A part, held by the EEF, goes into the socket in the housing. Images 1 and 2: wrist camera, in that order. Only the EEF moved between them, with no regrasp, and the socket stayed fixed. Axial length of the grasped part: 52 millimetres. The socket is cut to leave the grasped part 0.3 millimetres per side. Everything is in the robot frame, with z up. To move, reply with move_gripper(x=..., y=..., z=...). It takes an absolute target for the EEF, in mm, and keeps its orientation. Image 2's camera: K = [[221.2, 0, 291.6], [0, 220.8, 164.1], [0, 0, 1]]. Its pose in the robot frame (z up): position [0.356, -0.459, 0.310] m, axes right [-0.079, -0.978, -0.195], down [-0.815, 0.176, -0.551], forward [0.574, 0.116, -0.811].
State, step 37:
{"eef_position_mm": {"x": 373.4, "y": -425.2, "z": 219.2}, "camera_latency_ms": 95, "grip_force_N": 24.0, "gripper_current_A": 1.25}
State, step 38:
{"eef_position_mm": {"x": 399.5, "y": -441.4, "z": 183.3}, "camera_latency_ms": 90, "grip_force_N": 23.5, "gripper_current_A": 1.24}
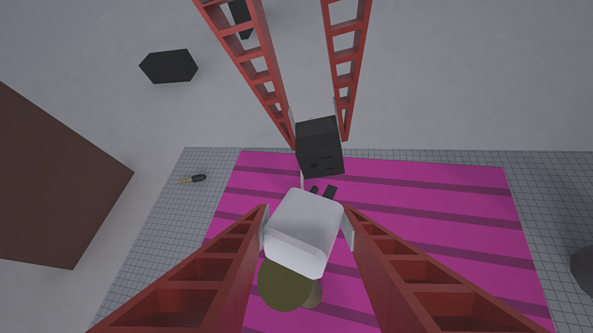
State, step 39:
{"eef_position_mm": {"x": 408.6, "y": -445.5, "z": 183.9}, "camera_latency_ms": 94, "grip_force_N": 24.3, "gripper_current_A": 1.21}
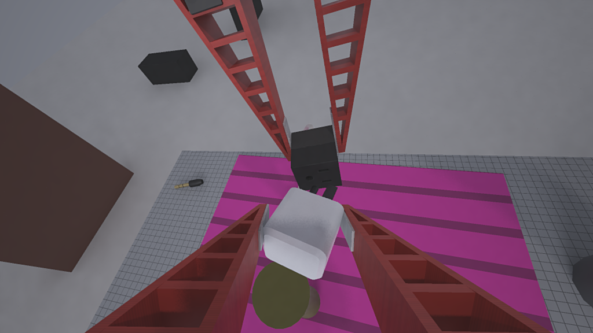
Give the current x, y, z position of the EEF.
{"x": 408.6, "y": -445.5, "z": 183.9}
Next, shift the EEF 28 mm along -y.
move_gripper(x=408.6, y=-473.5, z=183.9)
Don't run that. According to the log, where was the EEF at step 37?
{"x": 373.4, "y": -425.2, "z": 219.2}
